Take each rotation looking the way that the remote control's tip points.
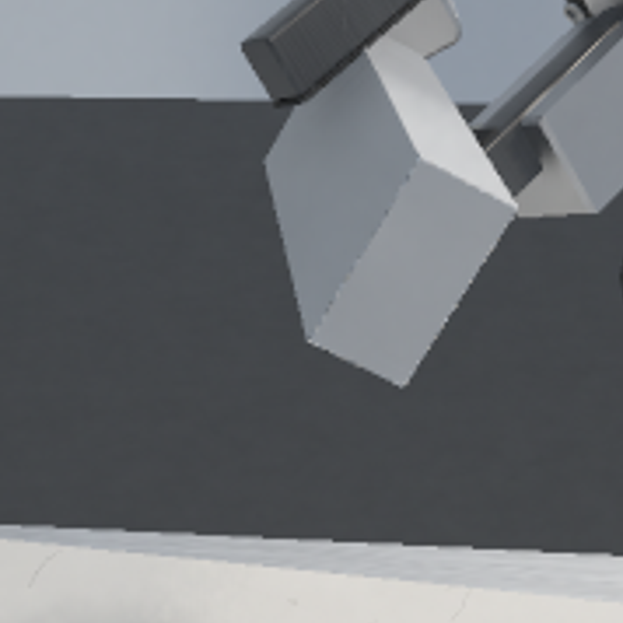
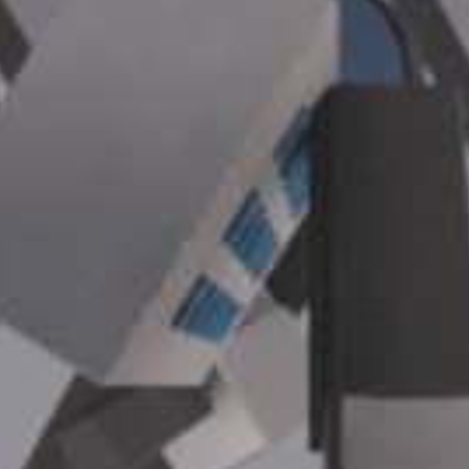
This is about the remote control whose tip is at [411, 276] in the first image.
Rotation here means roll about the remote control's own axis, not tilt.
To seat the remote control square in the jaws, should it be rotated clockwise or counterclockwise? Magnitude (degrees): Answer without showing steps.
Counterclockwise, 30.2°
